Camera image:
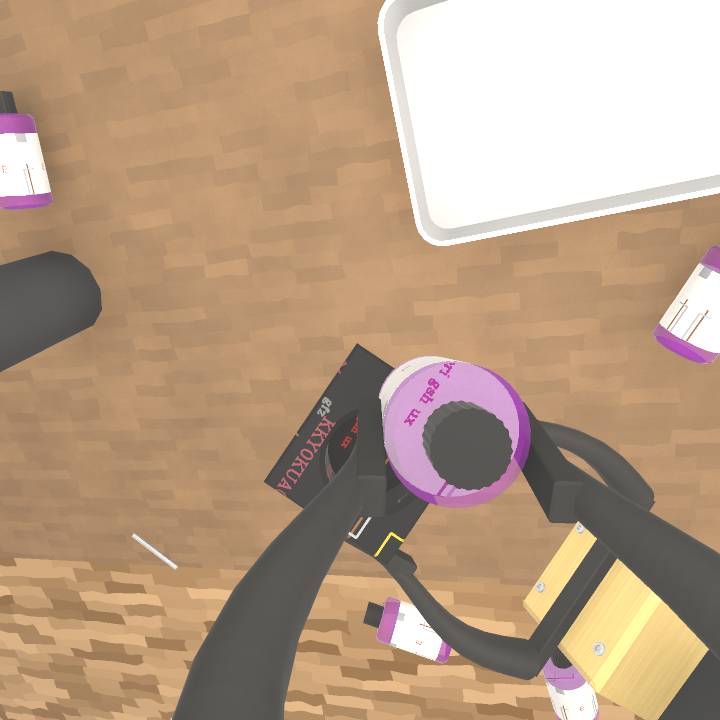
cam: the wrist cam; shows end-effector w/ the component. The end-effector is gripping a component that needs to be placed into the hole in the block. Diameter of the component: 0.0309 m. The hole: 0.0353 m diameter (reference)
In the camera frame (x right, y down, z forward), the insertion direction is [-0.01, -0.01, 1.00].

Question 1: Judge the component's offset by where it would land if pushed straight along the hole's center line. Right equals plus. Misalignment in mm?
15.3 mm
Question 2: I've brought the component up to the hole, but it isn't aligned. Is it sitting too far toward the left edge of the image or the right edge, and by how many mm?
The right edge, 15.3 mm
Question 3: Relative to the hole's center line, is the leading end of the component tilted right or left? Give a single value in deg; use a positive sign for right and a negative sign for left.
1
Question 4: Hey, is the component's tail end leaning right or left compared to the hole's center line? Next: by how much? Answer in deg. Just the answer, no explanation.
1° left
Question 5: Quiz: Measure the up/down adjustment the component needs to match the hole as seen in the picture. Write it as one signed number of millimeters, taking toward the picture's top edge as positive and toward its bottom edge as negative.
-22.6 mm
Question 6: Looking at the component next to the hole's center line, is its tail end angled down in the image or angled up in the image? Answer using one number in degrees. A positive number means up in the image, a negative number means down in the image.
-1
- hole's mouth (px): (374,461)
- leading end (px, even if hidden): (428,406)
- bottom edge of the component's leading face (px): (427,449)
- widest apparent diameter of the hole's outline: 99 px
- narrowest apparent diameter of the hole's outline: 98 px
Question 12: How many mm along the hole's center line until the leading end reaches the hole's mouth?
Unclear from nearly end-on: about 16 to 37 mm. A side view would help.
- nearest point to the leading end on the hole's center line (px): (377,480)
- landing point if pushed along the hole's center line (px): (417,398)
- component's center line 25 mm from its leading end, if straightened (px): (441,416)
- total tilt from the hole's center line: 1°
